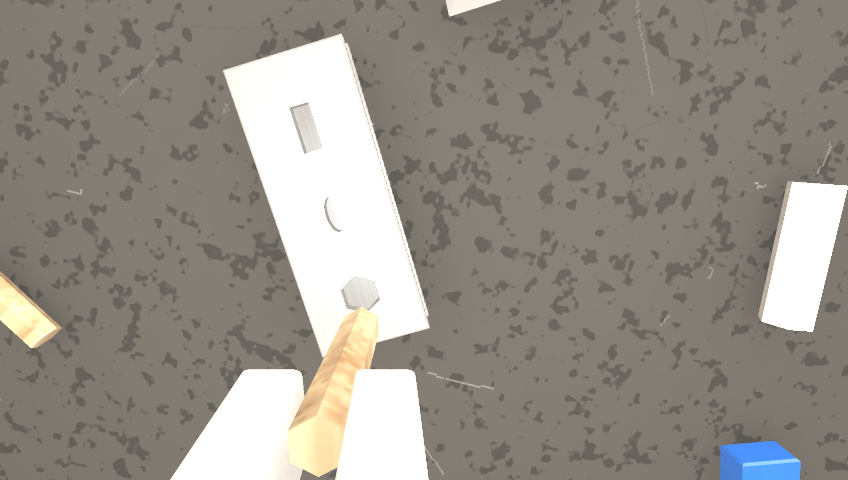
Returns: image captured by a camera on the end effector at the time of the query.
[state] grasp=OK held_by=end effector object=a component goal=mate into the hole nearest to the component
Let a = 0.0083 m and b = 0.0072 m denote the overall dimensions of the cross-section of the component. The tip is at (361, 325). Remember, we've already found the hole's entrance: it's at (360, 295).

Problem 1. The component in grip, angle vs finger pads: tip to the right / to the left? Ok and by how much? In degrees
1 degree right

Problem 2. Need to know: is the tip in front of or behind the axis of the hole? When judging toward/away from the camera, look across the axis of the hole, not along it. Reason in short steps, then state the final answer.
Tip at (361, 325), hole at (360, 295)
Gap along the axis ≈ 13.6 mm
Pushed straight in, it lands at (368, 304)
Its miss has a component of 6.6 px away from the viewer
Scale that way ≈ 3.89 px/mm
Offset = 6.6 / 3.89 = 1.7 mm
=> Behind

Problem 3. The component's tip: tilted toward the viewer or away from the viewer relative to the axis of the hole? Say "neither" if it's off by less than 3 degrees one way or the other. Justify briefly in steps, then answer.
If it were straight, the component would be seen about 22° from end-on
It's seen about 21° from end-on
Its tail end leans 22 - 21 = 1° toward the viewer, so its tip points away from the viewer
=> neither

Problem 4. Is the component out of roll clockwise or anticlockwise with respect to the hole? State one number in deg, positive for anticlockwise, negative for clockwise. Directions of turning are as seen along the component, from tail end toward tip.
-16

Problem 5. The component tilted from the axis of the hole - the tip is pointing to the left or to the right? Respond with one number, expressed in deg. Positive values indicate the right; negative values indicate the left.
1

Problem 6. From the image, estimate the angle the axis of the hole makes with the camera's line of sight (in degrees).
19

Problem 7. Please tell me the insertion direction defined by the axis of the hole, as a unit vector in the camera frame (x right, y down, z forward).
[0.00, -0.18, 0.98]

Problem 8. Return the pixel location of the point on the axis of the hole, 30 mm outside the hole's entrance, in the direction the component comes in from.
(340, 345)

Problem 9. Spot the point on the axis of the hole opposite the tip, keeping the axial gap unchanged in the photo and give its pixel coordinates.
(352, 314)
